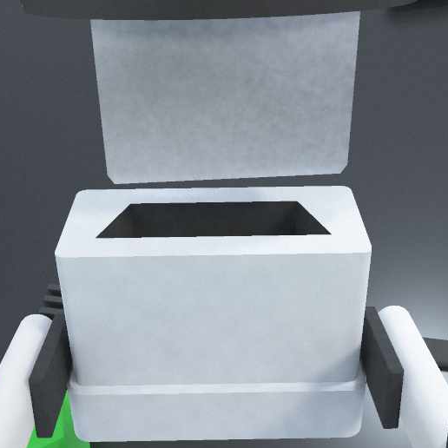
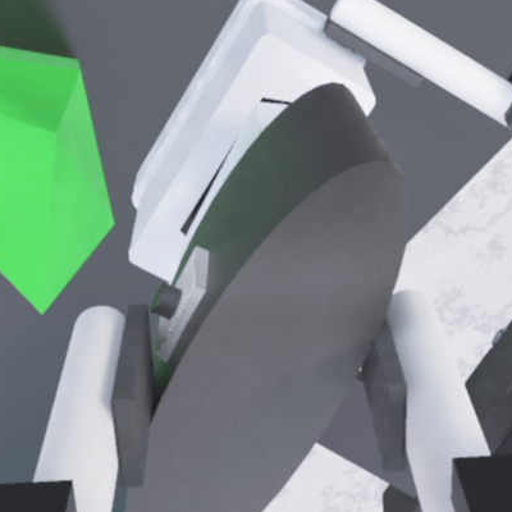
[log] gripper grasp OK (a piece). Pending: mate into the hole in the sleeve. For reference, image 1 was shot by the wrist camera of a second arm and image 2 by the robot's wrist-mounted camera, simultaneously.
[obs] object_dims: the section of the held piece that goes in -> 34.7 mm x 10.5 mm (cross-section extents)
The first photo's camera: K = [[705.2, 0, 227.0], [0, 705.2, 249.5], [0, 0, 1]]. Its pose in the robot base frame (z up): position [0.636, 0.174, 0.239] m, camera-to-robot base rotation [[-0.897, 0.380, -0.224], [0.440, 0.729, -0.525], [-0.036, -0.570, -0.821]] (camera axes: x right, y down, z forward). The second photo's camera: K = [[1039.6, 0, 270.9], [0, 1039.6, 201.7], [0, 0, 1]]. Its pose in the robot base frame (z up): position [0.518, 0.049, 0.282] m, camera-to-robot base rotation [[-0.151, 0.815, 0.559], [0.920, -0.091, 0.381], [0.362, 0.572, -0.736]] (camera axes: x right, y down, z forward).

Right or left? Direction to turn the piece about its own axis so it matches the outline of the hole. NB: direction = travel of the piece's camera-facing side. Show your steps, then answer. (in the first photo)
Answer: Across its leading end, its midline runs from (120, 169) to (329, 159)
Matched to the hole, that would run from (121, 166) to (330, 162)
So it's rolled about 4° right
Answer: Left
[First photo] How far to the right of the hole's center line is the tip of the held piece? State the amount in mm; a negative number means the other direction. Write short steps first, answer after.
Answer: Leading end at (225, 164), hole at (213, 218)
Gap along the axis ≈ 8.5 mm
Pushed straight in, it lands at (226, 213)
Its miss has a component of 12.9 px right
Scale that way ≈ 6.37 px/mm
Offset = 12.9 / 6.37 = 2.0 mm
Answer: 2.0
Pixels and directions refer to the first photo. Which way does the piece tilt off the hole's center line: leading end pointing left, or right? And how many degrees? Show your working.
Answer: Leading end at (225, 164)
20 mm back along its center line: (224, 30)
If it were straight, that would be at (224, 30)
The difference has a component of 0.0 px right
At about 7.31 px/mm, that's 0.0 / 7.31 = 0.0 mm
Its back end leans asin(0.0 / 20) = 0° that way
Answer: 0 deg
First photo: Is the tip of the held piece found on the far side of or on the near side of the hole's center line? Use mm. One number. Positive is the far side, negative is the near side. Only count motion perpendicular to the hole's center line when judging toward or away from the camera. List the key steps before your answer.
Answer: The first photo: leading end at (225, 164), hole at (213, 218)
The second photo: leading end at (247, 186), hole at (248, 181)
Let g be the gap along the axis, d the offset away from the first photo's camera, and s the offset to the right in the first photo
s ≈ 2.0 mm
In the first photo it looks 8.2 mm out along the axis: 0.87 g + 0.48 d - 0.01 s = 8.2
In the second photo it looks -0.2 mm across the axis (right is positive): -0.84 d + 0.54 s = -0.2
Solving: g = 8.6 mm, d = 1.5 mm
Answer: 1.5
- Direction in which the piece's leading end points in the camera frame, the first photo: [0.01, 0.85, 0.52]
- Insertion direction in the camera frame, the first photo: [0.01, 0.85, 0.52]
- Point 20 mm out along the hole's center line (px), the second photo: (251, 231)
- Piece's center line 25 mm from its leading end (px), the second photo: (250, 257)
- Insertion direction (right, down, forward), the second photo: [-0.04, -0.40, 0.92]
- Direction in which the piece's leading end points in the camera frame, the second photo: [-0.04, -0.40, 0.92]
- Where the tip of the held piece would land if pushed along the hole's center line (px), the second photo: (246, 166)
